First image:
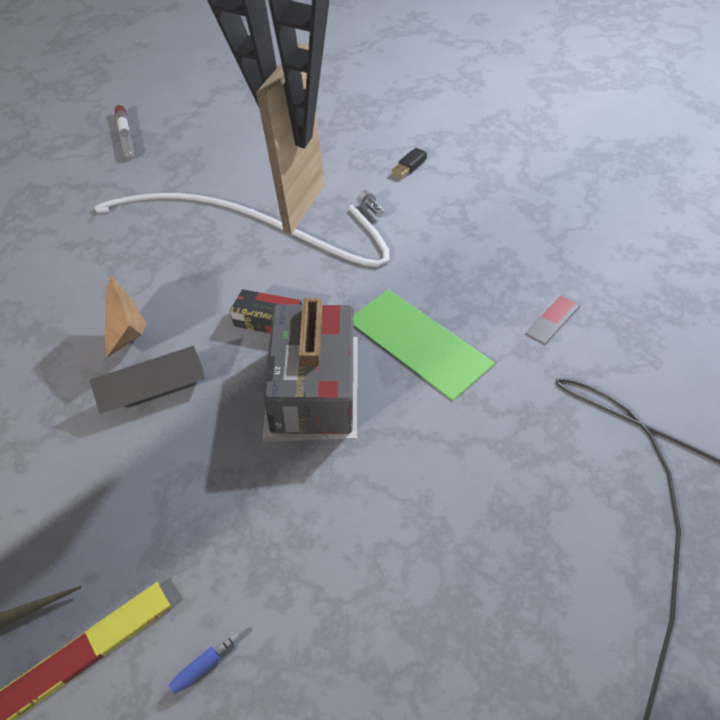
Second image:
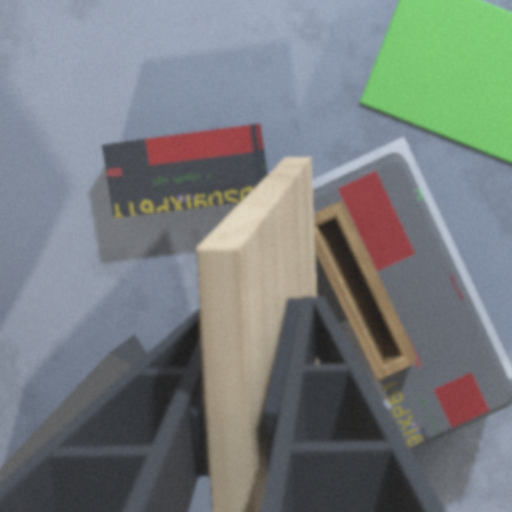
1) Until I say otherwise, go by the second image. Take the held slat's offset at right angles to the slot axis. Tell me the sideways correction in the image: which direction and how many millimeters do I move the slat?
Right, 10 mm
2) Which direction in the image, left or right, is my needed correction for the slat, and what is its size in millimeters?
Right, 10 mm
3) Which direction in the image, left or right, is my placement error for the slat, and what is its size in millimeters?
Left, 10 mm
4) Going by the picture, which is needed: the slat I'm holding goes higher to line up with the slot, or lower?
lower
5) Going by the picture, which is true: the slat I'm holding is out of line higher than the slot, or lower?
higher
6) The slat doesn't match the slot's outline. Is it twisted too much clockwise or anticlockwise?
clockwise
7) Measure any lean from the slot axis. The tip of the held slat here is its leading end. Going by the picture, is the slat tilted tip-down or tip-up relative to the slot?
tip-up
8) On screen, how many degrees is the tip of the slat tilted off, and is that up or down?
5°, up
